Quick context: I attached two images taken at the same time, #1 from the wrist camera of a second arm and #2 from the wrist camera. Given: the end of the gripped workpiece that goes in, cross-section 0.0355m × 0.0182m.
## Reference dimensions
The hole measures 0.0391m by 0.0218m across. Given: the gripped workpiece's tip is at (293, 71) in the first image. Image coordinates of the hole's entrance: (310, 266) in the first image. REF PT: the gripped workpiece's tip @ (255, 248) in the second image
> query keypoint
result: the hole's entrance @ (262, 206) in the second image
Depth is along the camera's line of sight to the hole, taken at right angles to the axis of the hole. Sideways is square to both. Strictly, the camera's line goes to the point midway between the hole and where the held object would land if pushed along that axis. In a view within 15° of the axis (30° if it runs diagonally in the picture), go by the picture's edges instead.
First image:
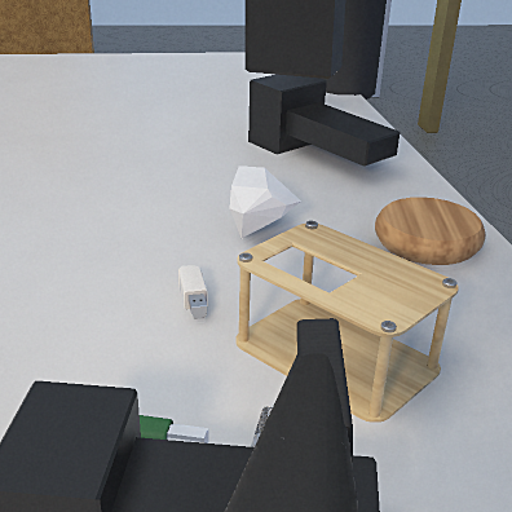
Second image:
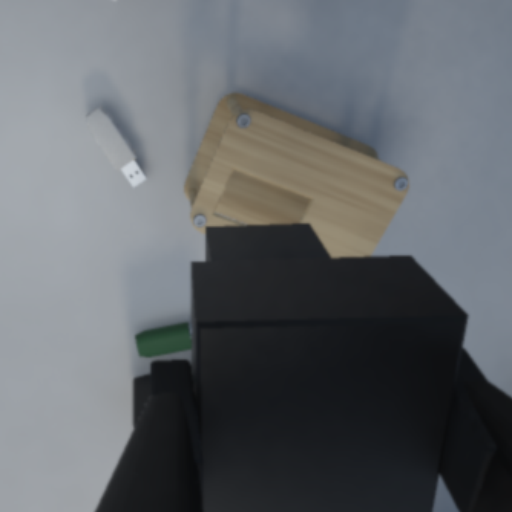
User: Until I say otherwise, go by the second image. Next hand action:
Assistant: Tilt the gripped workpiece's tail end 4° to the far side, pivoting on its leading end. Twist it 23° clockwise, as seen from its tail end. Shift the gripped workpiece 9.6 mm right and 17.2 mm to the far side. Then guide it straight in.
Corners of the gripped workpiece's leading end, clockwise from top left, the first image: (248, 72), (261, 64), (337, 71), (328, 78)
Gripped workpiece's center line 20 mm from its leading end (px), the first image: (295, 19)
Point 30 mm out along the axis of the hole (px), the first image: (315, 205)
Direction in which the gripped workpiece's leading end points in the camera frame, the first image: [-0.01, 0.86, 0.50]
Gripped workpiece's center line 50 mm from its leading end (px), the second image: (274, 302)
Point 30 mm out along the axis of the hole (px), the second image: (274, 228)
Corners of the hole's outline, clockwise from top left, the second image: (234, 169), (311, 199), (290, 241), (214, 213)
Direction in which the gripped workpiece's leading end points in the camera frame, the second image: [0.05, -0.45, 0.89]
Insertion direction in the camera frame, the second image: [0.00, -0.49, 0.87]
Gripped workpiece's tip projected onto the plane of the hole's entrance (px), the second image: (228, 184)
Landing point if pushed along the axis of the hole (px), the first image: (283, 248)
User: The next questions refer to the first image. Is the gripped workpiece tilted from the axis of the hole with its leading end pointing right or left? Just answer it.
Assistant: Right
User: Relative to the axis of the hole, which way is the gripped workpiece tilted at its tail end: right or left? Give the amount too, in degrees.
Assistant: Left, 2°
